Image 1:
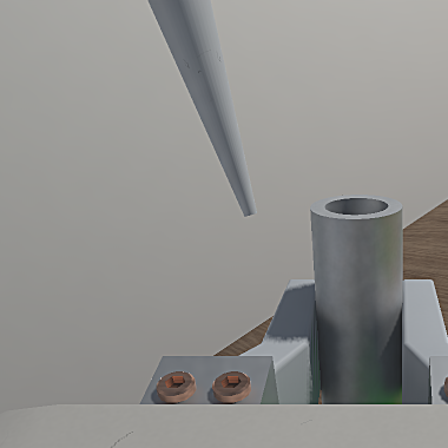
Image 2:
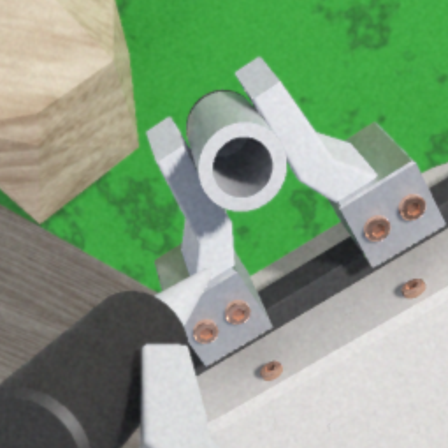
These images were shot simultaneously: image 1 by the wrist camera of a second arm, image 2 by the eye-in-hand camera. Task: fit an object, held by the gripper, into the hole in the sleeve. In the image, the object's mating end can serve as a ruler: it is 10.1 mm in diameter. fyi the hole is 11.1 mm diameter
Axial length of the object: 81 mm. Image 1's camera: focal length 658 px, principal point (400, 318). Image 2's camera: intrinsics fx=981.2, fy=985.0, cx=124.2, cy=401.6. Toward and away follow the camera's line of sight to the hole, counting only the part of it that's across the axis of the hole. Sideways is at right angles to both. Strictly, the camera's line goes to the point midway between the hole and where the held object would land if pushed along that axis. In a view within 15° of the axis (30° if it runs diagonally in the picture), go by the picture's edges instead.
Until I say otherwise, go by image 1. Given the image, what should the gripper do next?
Tilt the object's back end 14° right and 14° towards the camera, pivoting on its tip. Move the object 17.2 mm right and 10.5 mm away from the camera. Then push it straight in.
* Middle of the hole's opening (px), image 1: (356, 206)
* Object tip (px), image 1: (250, 215)
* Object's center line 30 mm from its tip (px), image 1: (184, 14)
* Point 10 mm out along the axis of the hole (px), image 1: (354, 147)
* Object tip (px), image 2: (207, 273)
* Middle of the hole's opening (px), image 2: (242, 167)
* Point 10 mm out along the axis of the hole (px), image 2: (248, 179)
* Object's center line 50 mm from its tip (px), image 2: (114, 365)
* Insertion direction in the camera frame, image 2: [0.00, -0.42, 0.91]
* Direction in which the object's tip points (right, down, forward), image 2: [0.34, -0.38, 0.86]
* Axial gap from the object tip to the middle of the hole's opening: 2.1 mm
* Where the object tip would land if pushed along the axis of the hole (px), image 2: (206, 269)
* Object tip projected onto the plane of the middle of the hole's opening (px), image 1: (252, 228)
